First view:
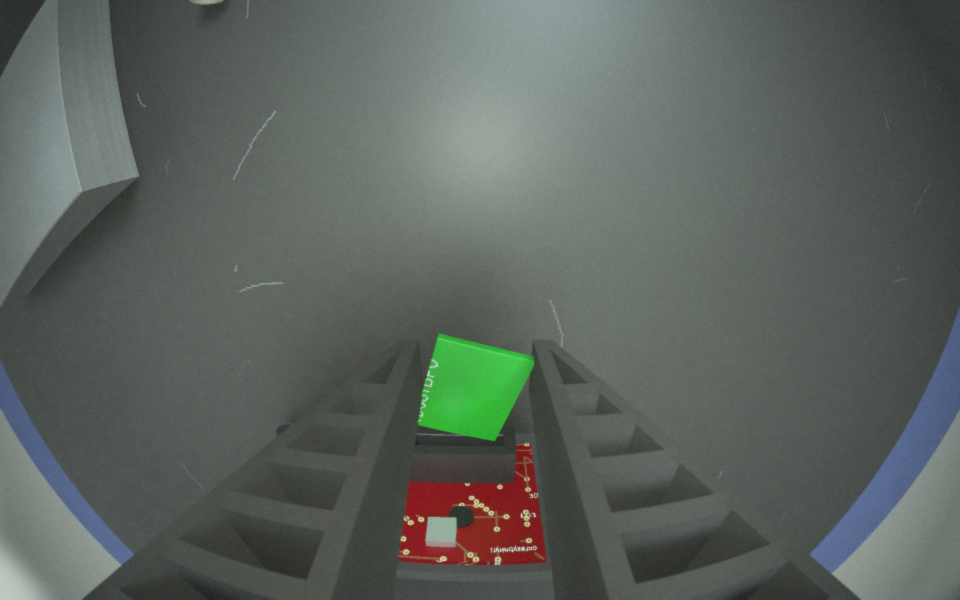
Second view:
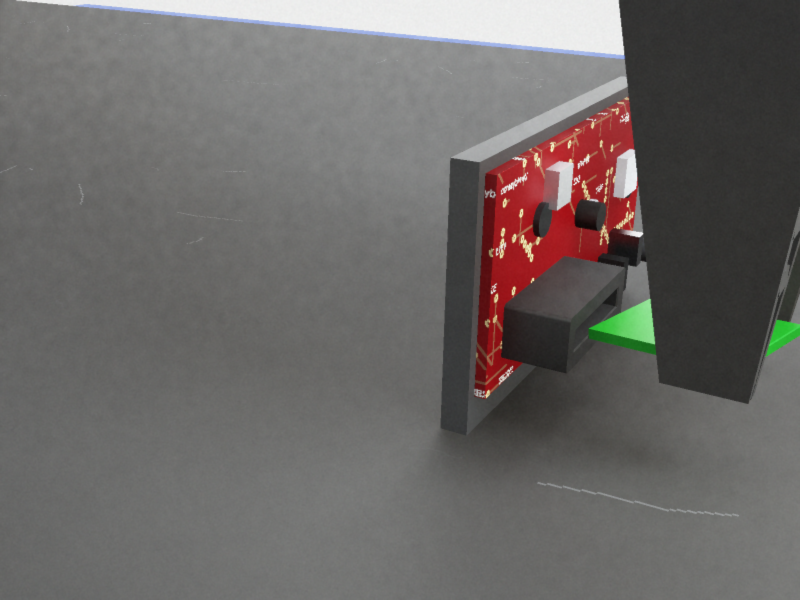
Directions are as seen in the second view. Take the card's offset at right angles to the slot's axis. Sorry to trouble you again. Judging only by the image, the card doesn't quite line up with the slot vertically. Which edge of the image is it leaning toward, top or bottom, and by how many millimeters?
Top, 1.4 mm

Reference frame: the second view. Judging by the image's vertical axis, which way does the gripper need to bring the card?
Down

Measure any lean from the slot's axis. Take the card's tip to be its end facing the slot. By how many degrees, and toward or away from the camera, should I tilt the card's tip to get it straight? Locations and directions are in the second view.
18 degrees, toward the camera.

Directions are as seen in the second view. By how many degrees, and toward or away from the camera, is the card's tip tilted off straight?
18 degrees, away from the camera.
